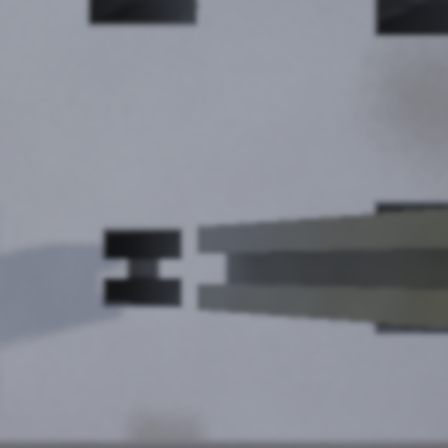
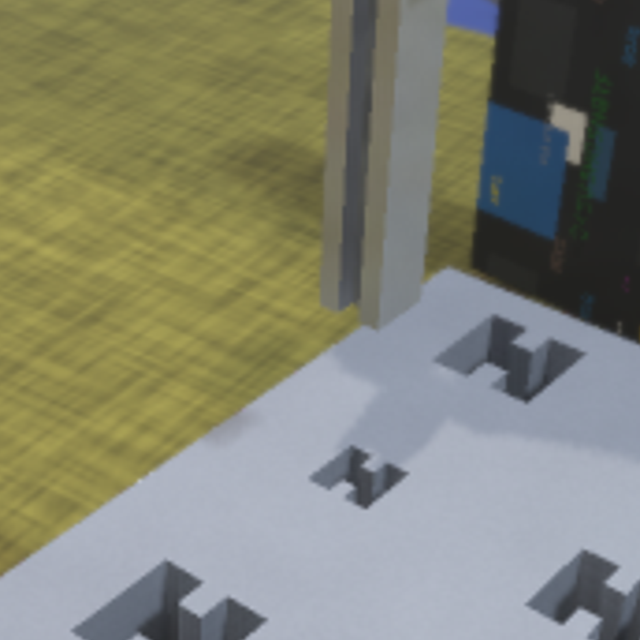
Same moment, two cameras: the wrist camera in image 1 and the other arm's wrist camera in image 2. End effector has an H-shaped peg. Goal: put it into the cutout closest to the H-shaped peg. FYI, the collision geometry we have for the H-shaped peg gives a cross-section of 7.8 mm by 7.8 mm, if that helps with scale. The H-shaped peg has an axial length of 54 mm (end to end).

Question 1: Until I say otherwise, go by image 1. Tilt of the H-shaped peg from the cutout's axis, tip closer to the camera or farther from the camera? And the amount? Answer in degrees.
0°
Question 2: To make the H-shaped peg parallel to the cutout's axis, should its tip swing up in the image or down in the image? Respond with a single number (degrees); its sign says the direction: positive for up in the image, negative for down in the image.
0
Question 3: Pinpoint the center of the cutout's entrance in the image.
(142, 268)
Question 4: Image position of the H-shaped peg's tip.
(239, 268)
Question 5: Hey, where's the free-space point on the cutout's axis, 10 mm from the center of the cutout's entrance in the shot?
(180, 268)
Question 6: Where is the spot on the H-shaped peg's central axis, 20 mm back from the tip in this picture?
(357, 268)
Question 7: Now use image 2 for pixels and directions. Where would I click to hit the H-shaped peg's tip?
(370, 303)
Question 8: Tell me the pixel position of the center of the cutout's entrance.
(358, 476)
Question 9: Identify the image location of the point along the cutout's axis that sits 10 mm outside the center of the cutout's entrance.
(362, 406)
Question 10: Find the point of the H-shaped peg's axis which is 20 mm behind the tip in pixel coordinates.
(381, 128)
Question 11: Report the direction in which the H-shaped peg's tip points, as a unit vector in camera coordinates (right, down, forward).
[-0.01, 0.77, 0.64]
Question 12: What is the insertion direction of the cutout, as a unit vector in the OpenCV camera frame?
[0.00, 0.77, 0.64]
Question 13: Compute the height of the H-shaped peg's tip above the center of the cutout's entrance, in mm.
23.6
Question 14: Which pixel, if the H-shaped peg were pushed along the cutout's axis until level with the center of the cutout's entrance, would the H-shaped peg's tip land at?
(359, 475)
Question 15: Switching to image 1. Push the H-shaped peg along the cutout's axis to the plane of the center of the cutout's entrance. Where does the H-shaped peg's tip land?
(140, 268)
